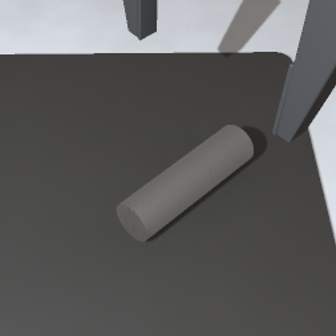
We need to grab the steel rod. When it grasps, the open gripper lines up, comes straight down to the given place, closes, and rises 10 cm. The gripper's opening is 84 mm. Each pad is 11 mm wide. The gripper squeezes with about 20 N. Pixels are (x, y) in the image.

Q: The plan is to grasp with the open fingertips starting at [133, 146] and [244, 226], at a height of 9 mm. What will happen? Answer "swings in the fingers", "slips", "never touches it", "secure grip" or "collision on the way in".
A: secure grip
